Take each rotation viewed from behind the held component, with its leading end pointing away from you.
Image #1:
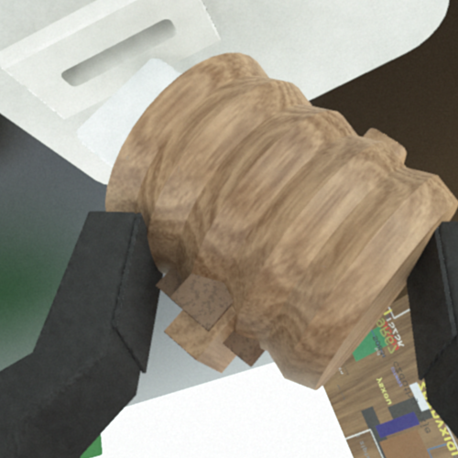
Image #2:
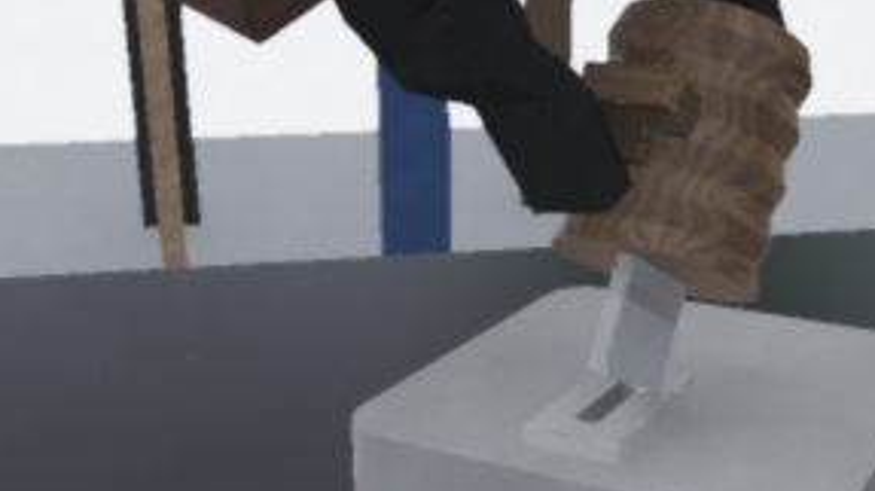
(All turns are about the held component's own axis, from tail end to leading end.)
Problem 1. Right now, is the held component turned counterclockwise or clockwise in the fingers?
counterclockwise

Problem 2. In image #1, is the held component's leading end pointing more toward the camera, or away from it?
away
